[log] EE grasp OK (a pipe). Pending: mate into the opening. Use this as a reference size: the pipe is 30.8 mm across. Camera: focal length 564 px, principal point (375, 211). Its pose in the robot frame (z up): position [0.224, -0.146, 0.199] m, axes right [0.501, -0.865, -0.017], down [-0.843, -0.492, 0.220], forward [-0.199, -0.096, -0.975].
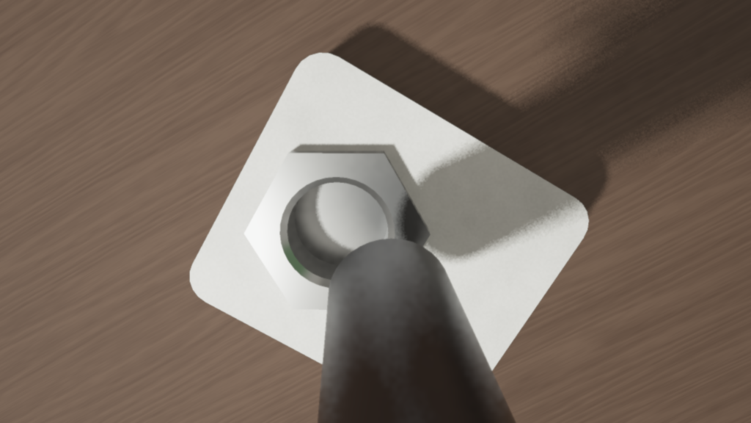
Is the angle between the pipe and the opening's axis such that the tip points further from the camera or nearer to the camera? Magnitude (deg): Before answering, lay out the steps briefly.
If it were straight, the pipe would be seen about 21° from end-on
It's seen about 24° from end-on
Its rear end leans 24 - 21 = 3° further from the camera, so its tip points nearer to the camera
=> 3° nearer

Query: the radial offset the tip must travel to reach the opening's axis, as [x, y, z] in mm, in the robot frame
[-1.6, 17.4, 0.0]

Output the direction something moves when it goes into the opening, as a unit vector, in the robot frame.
[0.00, 0.00, -1.00]

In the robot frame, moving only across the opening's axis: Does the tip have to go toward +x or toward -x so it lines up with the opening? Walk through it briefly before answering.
Move to the right ≈ -16.6 mm, along [0.38, -0.93, 0.00]
Move further from the camera ≈ -5.2 mm, along [-0.93, -0.38, 0.00]
x: -16.6 × 0.38 + -5.2 × -0.93 = -1.5 mm
=> -x

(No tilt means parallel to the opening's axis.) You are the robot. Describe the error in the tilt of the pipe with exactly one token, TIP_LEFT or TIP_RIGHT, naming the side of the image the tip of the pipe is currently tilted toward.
TIP_LEFT

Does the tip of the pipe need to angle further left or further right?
Further right

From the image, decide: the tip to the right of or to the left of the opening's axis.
Right

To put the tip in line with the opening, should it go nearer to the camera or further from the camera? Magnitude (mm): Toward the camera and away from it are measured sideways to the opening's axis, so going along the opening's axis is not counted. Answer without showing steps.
5.2 mm nearer

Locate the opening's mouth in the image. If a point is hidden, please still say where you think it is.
(337, 234)

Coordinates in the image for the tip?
(390, 297)

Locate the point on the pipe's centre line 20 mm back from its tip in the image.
(396, 335)

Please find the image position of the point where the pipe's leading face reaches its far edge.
(381, 352)

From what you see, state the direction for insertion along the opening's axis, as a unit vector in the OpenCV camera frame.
[0.02, -0.22, 0.98]

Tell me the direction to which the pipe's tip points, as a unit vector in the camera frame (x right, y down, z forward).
[-0.05, -0.26, 0.96]

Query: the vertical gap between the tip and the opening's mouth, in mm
33.0

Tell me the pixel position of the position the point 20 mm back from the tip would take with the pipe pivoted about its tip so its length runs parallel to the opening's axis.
(390, 332)

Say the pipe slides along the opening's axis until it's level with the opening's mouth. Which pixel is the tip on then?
(389, 257)
